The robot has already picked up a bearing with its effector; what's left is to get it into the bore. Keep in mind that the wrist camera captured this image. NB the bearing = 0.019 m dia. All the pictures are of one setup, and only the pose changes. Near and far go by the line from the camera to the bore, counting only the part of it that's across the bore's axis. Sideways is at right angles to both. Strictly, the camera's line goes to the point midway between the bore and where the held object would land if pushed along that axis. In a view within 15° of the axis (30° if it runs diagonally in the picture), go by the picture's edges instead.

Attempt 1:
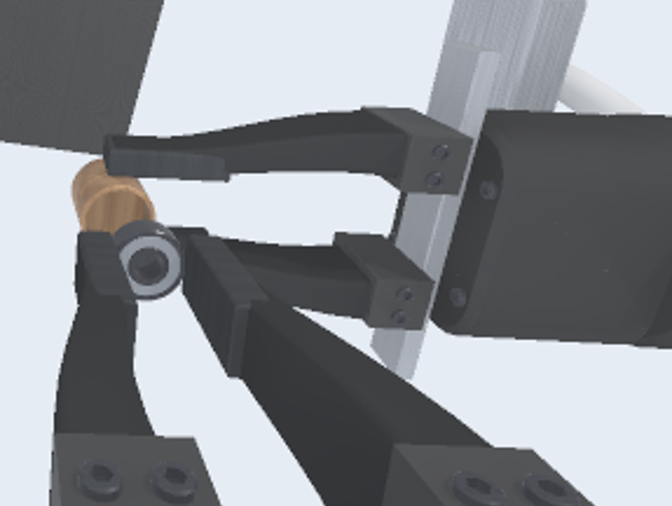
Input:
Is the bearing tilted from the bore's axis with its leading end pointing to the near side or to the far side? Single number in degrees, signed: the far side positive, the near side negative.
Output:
5.7

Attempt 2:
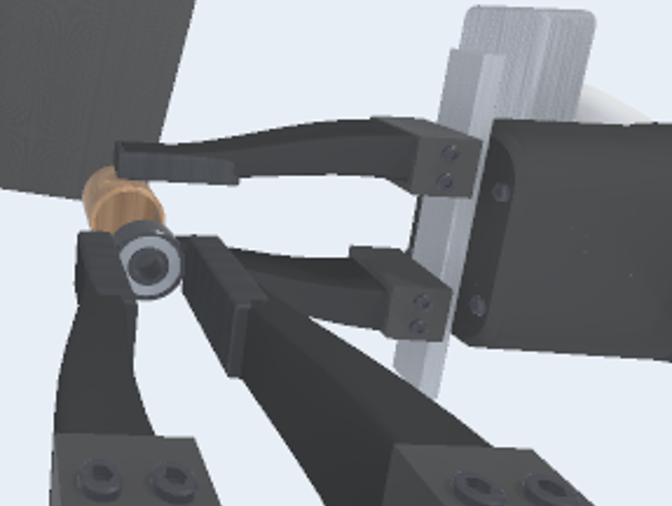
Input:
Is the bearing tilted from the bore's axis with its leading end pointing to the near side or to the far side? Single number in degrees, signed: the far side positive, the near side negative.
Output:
0.0
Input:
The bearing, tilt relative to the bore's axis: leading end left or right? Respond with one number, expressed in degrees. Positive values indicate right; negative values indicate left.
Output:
0.0

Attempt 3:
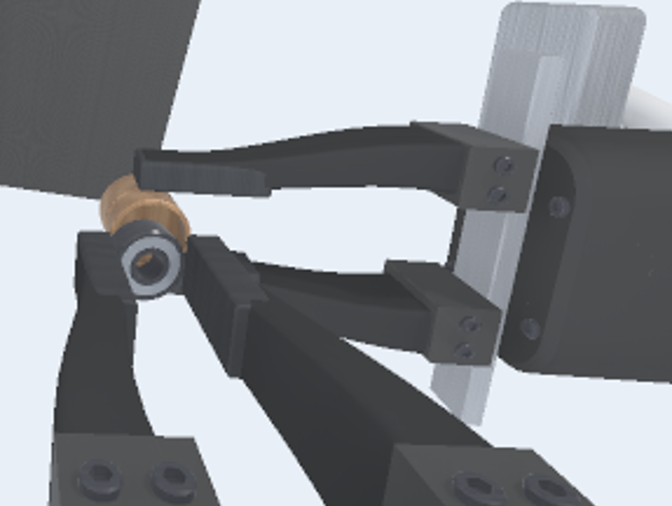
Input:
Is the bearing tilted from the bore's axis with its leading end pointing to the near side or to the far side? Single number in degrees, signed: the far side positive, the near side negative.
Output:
-5.2
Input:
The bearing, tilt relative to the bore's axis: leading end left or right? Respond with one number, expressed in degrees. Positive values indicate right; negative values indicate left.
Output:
-7.0

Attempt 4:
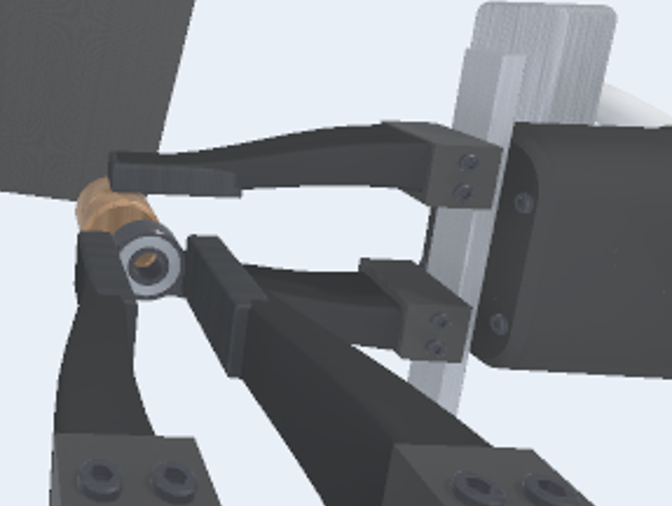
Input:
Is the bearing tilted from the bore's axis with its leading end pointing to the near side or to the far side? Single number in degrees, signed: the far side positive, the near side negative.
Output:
0.0
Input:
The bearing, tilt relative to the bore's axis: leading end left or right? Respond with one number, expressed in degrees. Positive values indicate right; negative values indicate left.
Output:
0.0

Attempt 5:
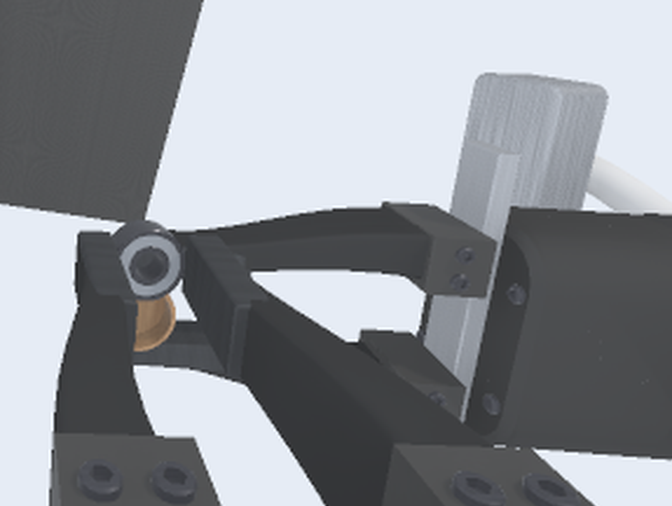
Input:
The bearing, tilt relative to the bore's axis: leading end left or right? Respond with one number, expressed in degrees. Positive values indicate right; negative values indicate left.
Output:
-6.5

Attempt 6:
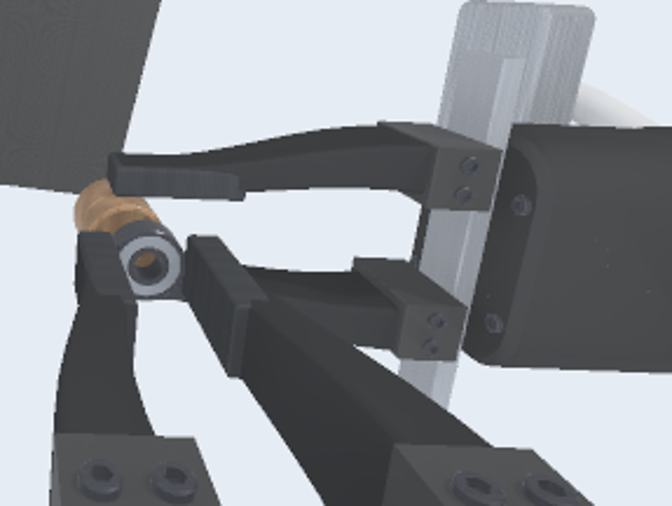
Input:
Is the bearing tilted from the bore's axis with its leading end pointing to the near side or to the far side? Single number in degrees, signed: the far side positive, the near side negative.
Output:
2.8
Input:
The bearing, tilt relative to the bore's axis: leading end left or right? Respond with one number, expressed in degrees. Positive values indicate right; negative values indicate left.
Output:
2.3
